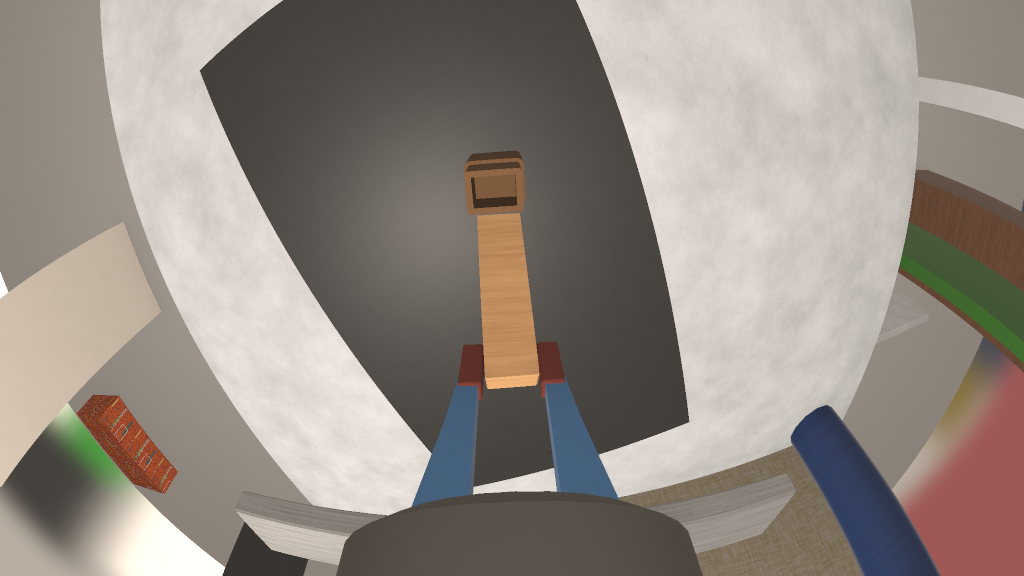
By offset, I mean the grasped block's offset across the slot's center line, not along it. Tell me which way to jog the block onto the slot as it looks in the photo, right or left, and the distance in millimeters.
Left, 2.3 millimeters

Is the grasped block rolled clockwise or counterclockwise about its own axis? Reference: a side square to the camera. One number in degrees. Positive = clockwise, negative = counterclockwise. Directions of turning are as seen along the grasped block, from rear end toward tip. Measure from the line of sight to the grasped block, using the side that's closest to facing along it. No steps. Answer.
1.9

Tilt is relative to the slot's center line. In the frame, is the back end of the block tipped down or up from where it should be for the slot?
down

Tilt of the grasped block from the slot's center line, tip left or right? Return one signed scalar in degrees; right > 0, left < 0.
-3.7

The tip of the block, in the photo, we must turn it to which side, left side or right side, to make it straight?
right

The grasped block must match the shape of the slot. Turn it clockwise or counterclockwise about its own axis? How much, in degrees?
2.0° counterclockwise

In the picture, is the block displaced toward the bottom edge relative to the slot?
Yes

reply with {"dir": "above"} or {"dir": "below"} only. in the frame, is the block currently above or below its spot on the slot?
{"dir": "below"}
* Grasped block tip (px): (498,222)
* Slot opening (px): (494,191)
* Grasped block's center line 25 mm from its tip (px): (503,273)

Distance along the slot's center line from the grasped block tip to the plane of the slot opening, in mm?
Hard to tell when looking along the axis: roughly 17 to 36 mm. A side view would settle it.
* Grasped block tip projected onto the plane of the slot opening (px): (499,204)
